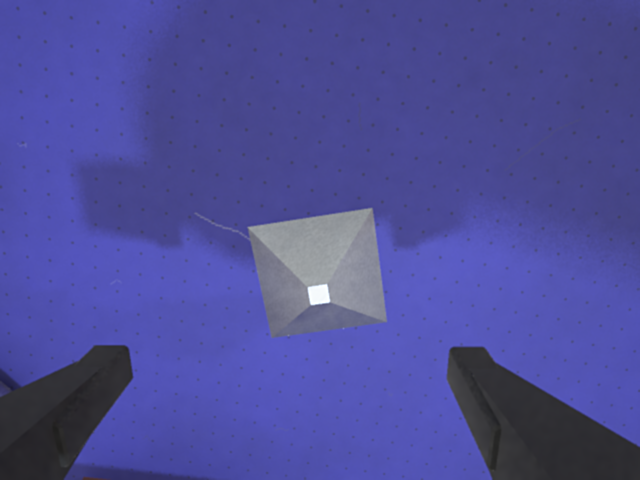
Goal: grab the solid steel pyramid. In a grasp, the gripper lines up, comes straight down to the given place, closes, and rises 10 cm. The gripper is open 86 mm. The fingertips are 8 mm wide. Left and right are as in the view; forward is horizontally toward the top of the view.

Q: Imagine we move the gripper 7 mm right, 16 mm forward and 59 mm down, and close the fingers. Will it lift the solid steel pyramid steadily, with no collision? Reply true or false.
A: false

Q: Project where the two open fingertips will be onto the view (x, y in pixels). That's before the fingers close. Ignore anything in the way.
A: (209, 244) and (425, 244)

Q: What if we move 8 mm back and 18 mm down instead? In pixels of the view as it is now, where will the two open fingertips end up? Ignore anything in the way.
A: (160, 353) and (429, 355)

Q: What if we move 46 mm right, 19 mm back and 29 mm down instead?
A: (306, 364) and (552, 365)
